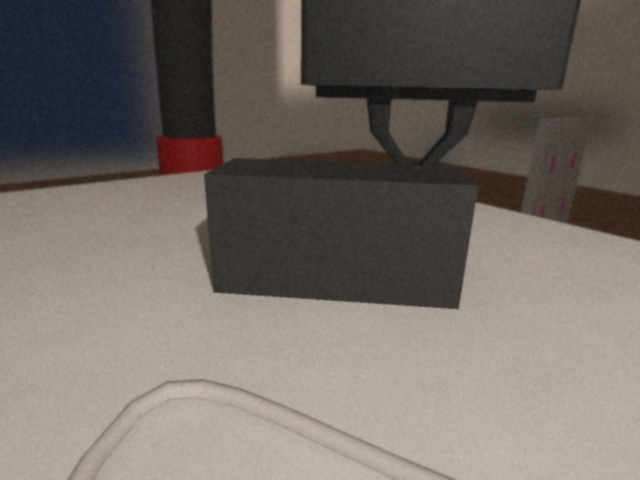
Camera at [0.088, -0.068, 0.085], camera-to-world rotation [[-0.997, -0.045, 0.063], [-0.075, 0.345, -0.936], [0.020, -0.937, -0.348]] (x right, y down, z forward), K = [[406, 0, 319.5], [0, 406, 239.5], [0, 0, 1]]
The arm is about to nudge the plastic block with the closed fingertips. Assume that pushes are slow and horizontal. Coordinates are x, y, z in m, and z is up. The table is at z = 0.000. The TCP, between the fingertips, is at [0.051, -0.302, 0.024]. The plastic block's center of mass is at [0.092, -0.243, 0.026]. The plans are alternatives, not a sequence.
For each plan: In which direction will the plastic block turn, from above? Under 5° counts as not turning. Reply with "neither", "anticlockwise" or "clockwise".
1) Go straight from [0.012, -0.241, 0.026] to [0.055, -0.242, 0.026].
neither
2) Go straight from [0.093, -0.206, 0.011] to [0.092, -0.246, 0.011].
neither
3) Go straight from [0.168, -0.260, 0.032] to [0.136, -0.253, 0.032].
neither
